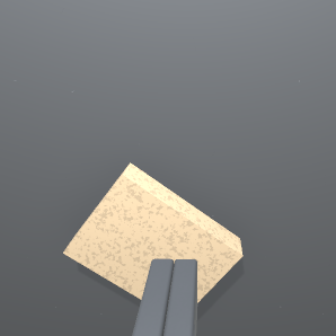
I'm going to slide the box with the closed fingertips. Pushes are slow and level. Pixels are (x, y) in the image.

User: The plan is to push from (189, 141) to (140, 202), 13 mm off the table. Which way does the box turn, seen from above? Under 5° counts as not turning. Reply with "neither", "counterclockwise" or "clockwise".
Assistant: counterclockwise
